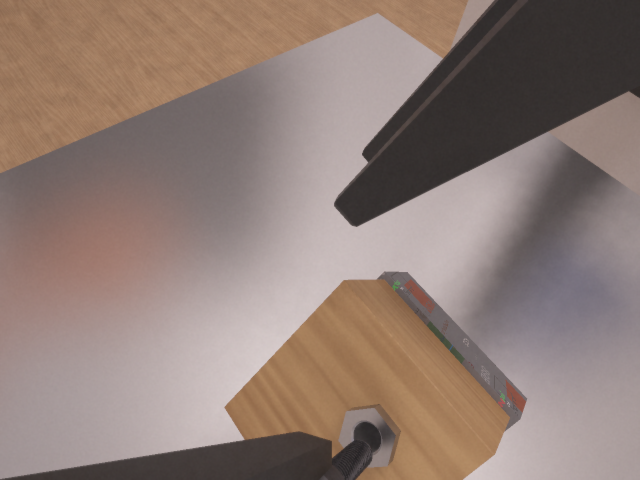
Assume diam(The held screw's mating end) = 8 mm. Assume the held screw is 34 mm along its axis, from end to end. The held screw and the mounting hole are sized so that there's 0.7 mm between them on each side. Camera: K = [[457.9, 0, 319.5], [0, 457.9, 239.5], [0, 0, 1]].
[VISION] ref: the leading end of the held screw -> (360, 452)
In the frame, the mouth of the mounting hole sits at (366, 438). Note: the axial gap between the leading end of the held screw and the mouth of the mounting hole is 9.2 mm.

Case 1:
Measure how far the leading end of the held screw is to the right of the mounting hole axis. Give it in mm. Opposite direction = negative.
2.0
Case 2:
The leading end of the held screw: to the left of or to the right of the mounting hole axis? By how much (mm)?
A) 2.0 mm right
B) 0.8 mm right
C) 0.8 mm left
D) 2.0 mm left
A
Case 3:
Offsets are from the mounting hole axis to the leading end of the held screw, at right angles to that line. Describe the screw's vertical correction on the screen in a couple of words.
Move it up
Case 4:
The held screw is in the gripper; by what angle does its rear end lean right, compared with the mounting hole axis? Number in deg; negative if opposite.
4.0
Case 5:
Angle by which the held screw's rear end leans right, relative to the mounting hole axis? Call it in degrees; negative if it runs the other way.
4.0
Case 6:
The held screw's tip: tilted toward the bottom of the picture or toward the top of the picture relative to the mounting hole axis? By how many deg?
Down, 1.6°
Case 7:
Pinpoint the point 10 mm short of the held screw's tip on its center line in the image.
(348, 464)
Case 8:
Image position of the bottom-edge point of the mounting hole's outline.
(366, 453)
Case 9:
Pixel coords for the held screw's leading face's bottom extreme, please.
(360, 466)
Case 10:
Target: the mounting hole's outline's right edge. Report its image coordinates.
(380, 440)
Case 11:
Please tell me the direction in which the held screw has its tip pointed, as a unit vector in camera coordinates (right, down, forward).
[0.41, 0.10, 0.91]
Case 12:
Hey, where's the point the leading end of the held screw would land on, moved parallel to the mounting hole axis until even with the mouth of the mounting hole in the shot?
(372, 443)
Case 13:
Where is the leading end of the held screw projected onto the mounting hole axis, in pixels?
(354, 447)
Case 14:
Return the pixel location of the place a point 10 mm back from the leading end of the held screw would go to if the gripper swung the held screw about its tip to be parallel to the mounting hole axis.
(346, 465)
